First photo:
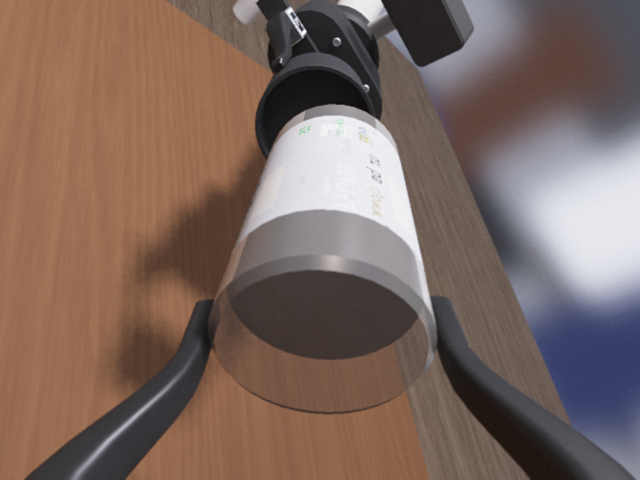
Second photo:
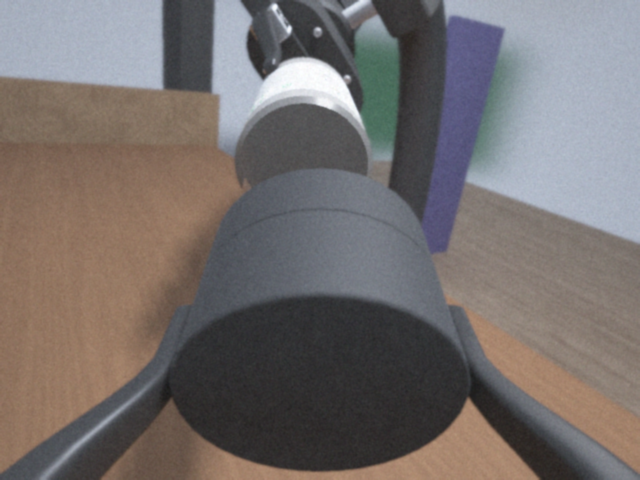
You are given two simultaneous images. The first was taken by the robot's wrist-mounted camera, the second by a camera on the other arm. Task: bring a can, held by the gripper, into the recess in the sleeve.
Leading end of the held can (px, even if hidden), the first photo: (334, 166)
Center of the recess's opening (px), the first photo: (315, 129)
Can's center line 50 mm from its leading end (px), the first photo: (328, 240)
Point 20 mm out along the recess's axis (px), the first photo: (315, 142)
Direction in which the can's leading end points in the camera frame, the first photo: [0.06, -0.58, 0.82]
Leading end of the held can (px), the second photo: (304, 168)
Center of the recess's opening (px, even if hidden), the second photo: (319, 262)
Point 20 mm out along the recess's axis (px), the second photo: (319, 222)
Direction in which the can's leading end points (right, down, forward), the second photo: [0.03, 0.51, -0.86]
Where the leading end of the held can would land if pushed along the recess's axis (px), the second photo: (299, 247)
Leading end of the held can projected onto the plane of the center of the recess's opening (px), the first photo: (330, 132)
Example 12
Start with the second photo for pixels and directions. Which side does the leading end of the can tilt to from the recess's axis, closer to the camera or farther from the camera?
Closer
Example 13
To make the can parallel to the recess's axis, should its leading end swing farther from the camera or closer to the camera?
Farther
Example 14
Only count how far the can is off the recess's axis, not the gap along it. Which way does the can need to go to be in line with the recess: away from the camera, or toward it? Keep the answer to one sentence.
It needs to go away from the camera.
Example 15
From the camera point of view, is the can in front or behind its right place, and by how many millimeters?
In front, 5.0 mm
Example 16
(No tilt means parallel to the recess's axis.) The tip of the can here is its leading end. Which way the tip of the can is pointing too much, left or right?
It points too much to the right.
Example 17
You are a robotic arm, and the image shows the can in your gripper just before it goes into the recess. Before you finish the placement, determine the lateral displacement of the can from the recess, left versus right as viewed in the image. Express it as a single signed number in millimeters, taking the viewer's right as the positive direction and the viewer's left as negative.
-5.8 mm
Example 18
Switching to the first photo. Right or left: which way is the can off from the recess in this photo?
It's off to the right.
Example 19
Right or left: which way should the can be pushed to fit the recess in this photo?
It should be pushed to the left.
